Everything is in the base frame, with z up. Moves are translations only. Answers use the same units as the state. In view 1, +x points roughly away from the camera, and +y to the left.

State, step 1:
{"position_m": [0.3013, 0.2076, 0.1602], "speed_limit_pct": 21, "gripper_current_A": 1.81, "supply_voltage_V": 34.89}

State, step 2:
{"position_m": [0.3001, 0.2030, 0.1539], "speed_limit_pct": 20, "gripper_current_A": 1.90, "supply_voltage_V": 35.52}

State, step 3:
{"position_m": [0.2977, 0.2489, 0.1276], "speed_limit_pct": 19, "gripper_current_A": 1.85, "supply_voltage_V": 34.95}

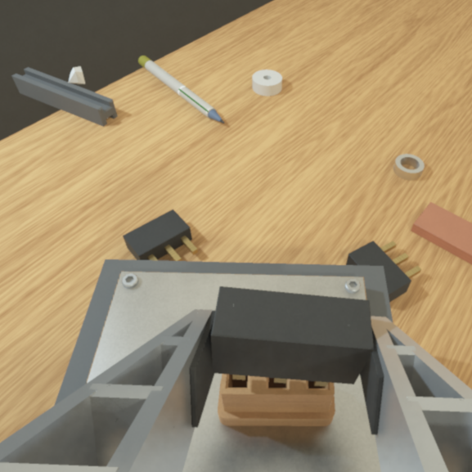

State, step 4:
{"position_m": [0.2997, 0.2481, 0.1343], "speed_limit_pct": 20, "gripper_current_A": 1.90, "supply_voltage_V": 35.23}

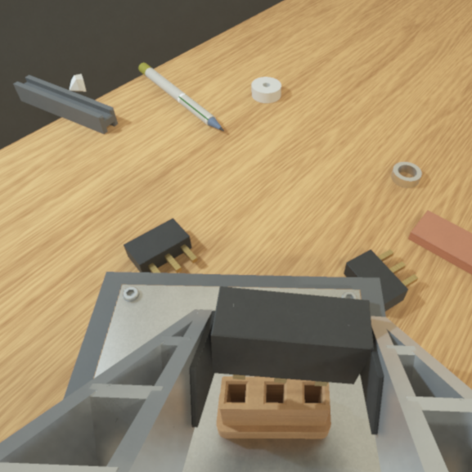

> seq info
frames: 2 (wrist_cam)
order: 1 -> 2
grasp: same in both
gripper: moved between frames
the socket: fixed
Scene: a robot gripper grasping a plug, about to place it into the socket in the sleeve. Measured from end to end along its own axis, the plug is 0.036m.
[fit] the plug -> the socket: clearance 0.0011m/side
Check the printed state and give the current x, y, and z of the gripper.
[0.2997, 0.2481, 0.1343]
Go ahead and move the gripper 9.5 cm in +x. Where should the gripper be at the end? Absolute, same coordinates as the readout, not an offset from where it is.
[0.3947, 0.2481, 0.1343]
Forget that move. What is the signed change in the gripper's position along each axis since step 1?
[-0.0016, 0.0405, -0.0259]
